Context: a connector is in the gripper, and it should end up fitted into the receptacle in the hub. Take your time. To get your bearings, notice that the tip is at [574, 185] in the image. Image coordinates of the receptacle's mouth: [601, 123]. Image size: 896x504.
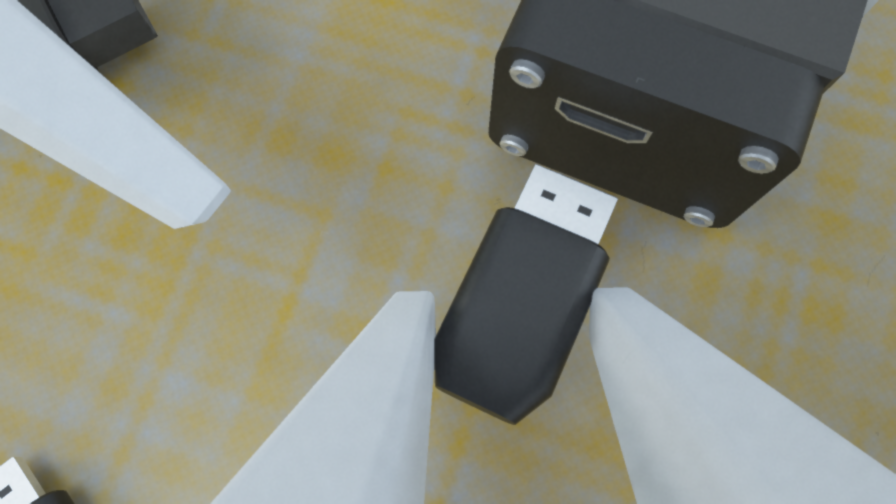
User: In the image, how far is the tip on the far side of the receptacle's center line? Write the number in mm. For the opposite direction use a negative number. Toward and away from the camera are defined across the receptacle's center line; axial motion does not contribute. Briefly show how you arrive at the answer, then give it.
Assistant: Tip at [574, 185], receptacle at [601, 123]
Gap along the axis ≈ 10.3 mm
Pushed straight in, it lands at [596, 131]
Its miss has a component of 9.7 px away from the camera
Scale that way ≈ 2.9 px/mm
Offset = 9.7 / 2.9 = 3.3 mm
=> 3.3
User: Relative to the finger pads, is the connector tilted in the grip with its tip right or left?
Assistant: Right
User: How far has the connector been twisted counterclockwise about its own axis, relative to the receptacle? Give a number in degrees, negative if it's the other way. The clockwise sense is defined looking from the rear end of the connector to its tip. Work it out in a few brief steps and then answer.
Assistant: Across its tip, its midline runs from [534, 169] to [615, 202]
Matched to the receptacle, that would run from [534, 168] to [615, 203]
So it's rolled about 1° counterclockwise
=> 1
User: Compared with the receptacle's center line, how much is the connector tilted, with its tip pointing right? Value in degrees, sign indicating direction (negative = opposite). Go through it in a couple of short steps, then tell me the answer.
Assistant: Tip at [574, 185]
30 mm back along its center line: [498, 352]
If it were straight, that would be at [505, 357]
The difference has a component of 7.6 px left
At about 6.67 px/mm, that's 7.6 / 6.67 = 1.1 mm
Its rear end leans asin(1.1 / 30) = 2° that way, so its tip points right
=> 2
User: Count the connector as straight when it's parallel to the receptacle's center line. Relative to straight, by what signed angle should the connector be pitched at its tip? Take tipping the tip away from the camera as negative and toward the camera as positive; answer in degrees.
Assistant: +2°
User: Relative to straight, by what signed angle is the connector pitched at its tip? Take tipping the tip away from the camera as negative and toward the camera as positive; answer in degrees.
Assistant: -2°
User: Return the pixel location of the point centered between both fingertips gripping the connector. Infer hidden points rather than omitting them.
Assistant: [512, 316]
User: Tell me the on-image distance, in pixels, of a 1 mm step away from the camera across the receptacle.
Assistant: 3.0
